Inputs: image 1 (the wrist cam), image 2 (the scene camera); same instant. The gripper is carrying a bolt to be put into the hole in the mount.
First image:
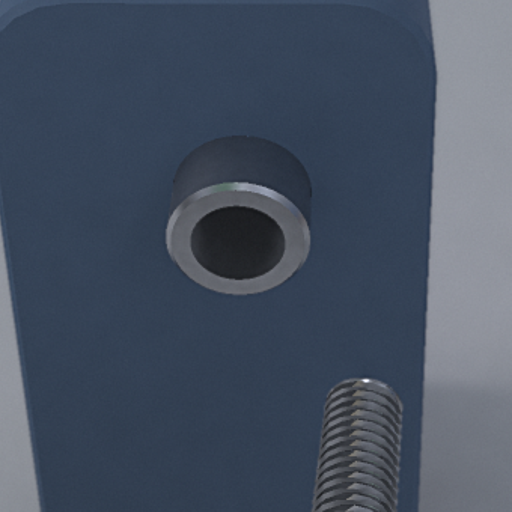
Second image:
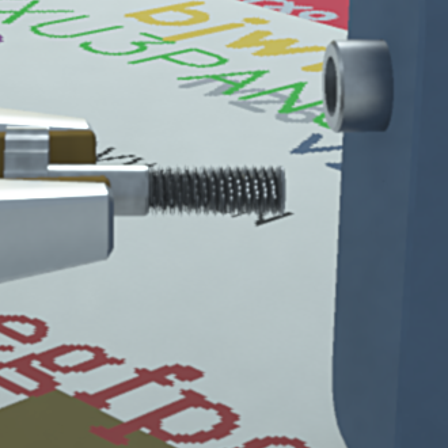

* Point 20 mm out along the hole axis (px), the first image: (220, 445)
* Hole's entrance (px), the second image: (330, 86)
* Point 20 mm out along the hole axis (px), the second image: (161, 89)
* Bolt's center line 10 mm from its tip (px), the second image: (195, 190)
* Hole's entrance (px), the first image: (237, 243)
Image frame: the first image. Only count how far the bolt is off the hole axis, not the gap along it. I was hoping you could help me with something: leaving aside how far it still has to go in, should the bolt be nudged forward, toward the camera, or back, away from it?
forward
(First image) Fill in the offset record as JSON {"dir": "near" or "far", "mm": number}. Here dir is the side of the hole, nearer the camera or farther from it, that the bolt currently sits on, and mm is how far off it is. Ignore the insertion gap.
{"dir": "far", "mm": 9.2}
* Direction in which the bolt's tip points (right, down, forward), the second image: [0.98, 0.01, 0.22]
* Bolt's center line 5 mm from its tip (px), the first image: (359, 455)
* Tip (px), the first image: (363, 404)
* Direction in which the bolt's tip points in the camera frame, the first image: [0.09, -0.49, 0.87]
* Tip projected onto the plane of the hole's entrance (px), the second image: (345, 188)
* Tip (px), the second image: (283, 190)
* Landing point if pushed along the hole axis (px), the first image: (362, 335)
